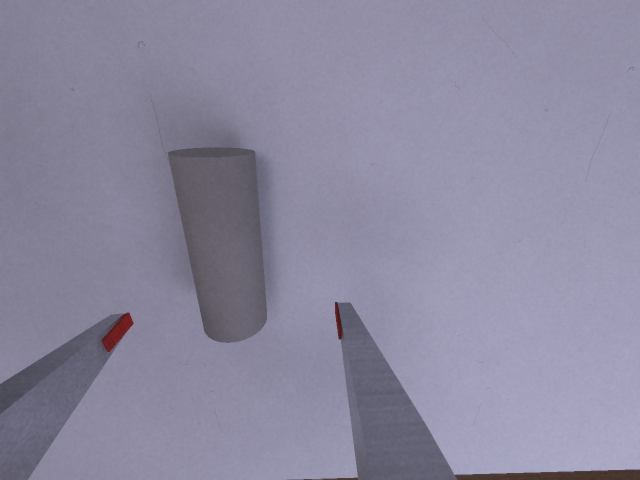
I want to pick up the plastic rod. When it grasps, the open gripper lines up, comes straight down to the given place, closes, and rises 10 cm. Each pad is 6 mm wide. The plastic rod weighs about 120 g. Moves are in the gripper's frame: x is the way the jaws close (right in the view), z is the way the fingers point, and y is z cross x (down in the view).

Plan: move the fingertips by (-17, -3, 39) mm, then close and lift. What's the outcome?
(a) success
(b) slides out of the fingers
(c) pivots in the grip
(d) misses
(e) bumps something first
b

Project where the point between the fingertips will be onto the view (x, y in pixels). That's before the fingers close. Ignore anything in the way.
(218, 260)

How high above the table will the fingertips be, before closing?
35 mm

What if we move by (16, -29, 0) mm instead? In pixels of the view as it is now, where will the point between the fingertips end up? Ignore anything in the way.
(264, 245)

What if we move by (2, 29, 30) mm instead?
(261, 317)

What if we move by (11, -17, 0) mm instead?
(255, 274)
